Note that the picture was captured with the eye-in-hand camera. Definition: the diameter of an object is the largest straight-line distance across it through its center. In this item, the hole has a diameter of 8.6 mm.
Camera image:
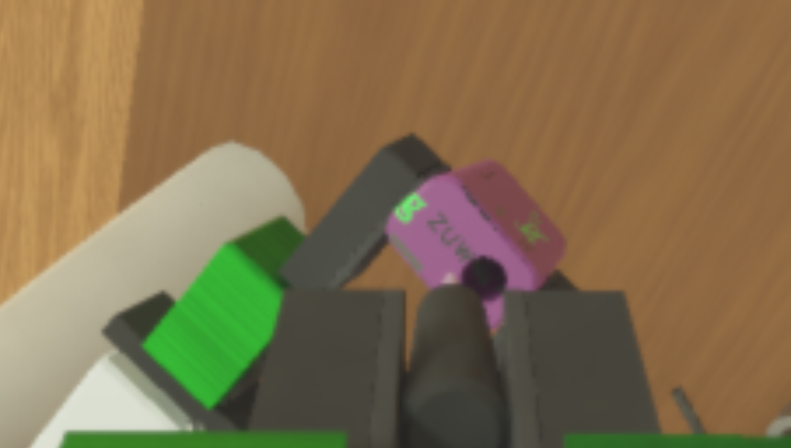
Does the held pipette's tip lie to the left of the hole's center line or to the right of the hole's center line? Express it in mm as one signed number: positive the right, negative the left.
-2.7

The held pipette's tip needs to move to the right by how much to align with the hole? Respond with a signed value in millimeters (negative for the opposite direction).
2.7

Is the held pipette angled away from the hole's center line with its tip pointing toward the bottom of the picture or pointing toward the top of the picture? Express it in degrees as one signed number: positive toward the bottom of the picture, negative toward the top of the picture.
2

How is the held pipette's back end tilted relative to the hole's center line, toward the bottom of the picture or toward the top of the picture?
Up

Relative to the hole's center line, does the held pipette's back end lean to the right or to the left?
Right

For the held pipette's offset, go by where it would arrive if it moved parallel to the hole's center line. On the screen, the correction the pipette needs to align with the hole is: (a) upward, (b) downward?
(b) downward

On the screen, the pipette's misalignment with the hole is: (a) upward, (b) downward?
(a) upward
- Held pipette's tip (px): (450, 276)
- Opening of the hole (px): (483, 279)
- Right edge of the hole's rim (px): (507, 280)
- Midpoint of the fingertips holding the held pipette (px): (453, 373)
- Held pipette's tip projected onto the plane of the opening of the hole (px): (469, 262)
